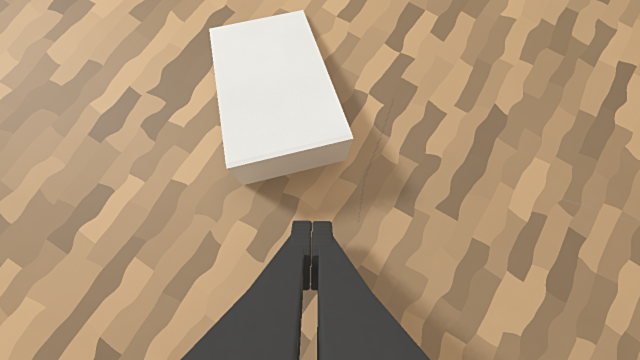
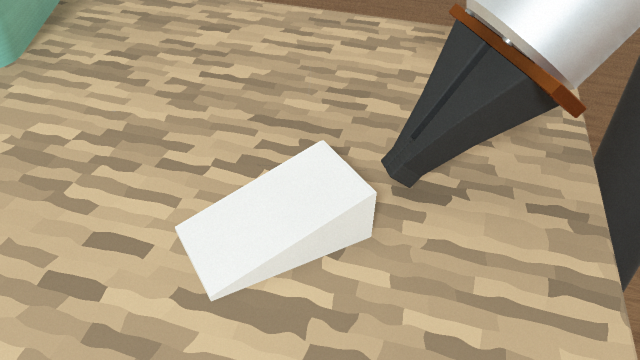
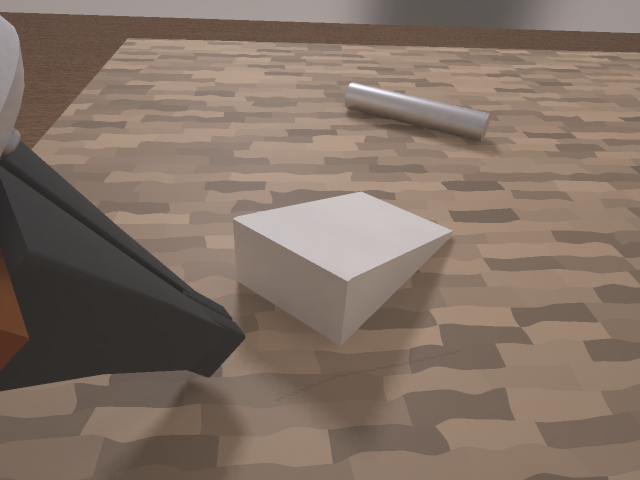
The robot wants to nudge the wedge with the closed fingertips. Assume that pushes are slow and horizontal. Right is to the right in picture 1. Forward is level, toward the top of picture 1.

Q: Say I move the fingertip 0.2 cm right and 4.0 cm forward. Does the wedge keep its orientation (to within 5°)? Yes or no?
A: No

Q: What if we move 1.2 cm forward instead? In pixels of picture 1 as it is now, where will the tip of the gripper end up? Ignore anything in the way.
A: (312, 208)
